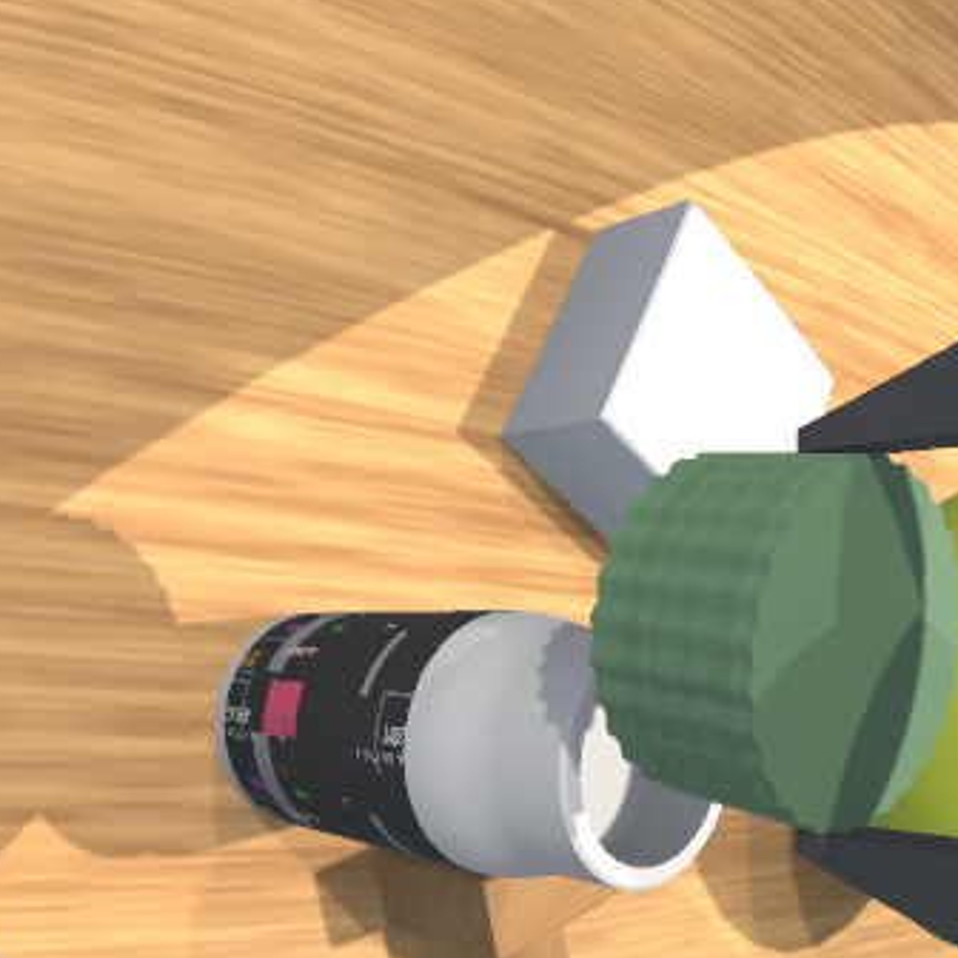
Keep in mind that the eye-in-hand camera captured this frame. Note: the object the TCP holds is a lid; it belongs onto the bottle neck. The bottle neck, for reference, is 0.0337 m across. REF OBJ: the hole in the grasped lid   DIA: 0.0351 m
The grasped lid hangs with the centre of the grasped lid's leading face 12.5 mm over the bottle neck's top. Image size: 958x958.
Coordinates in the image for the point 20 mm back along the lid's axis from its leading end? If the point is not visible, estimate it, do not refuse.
x=850, y=644
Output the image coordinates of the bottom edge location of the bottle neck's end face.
x=644, y=886
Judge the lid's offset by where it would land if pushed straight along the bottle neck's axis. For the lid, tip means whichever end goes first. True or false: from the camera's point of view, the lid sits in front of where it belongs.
True
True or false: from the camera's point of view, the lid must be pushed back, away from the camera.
True
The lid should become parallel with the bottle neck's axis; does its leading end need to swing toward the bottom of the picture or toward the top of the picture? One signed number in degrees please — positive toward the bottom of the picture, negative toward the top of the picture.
+7
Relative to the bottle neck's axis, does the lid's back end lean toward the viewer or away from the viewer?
toward
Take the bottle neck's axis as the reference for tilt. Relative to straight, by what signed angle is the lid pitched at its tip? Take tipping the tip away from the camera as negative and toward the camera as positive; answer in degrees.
-3°
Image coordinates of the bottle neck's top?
x=655, y=760
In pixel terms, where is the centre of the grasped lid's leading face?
x=713, y=622
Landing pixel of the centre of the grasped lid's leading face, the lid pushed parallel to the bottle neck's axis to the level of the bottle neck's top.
x=635, y=622
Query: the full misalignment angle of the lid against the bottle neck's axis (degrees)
7°
